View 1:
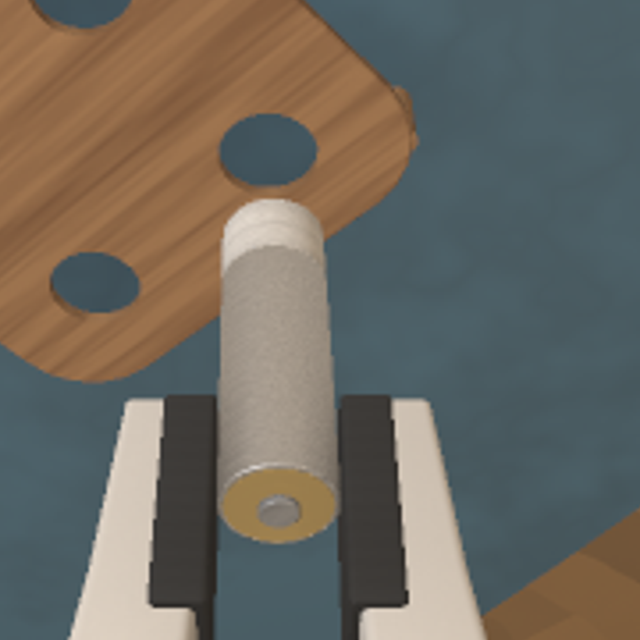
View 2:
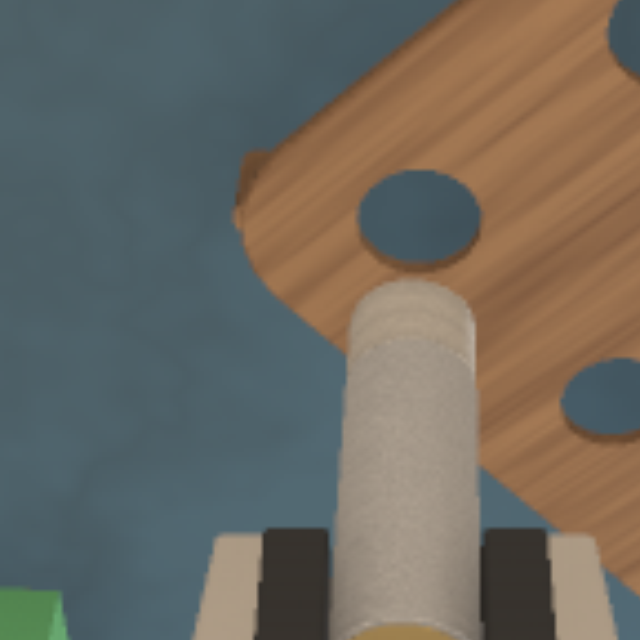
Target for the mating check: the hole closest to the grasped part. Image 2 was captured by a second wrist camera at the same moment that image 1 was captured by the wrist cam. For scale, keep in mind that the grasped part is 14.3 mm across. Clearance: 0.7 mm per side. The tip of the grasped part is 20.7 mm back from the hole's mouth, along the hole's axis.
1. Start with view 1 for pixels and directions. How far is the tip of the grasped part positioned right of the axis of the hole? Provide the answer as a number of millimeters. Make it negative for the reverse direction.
0.8
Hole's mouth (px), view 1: [268, 155]
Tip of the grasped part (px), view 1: [273, 237]
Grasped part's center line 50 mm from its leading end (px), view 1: [279, 507]
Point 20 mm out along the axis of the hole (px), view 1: [267, 235]
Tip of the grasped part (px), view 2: [412, 327]
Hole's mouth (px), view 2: [419, 222]
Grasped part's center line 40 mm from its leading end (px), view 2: [406, 590]
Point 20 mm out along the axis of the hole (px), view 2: [419, 323]
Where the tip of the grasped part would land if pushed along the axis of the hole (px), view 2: [412, 223]
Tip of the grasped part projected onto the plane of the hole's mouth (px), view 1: [273, 154]
